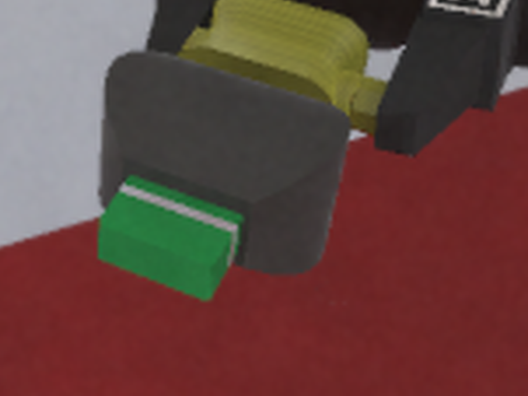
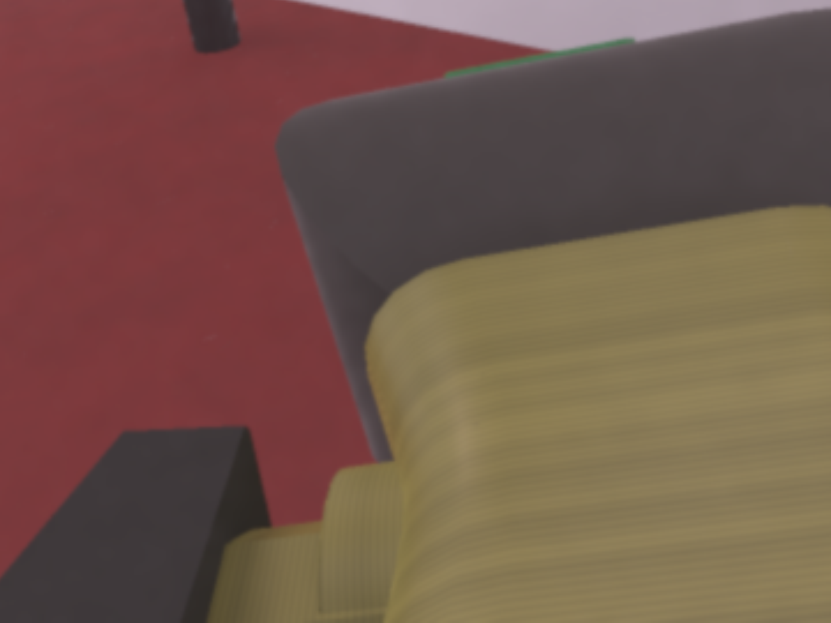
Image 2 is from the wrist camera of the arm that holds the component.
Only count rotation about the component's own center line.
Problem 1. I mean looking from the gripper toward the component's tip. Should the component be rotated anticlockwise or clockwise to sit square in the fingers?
Clockwise
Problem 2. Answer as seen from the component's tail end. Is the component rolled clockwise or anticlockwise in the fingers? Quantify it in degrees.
Anticlockwise, 7°
